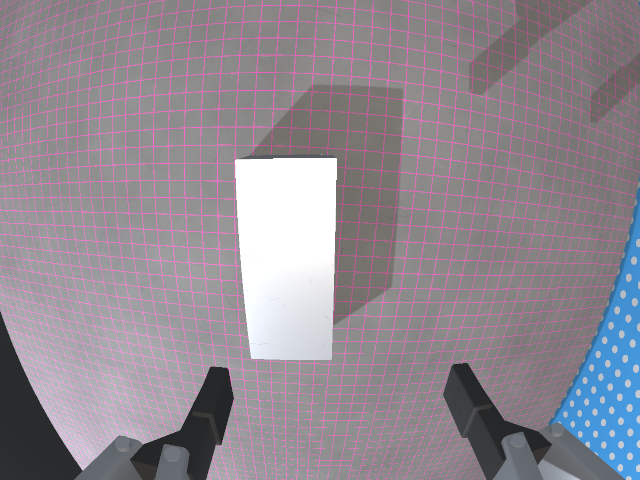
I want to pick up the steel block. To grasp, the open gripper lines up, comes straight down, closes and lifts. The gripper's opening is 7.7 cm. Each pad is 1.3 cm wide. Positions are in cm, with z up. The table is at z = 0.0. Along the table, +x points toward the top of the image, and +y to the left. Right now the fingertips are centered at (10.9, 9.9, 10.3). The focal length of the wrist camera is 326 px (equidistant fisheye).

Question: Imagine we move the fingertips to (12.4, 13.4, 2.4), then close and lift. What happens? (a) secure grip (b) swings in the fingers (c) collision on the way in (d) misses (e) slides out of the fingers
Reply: a
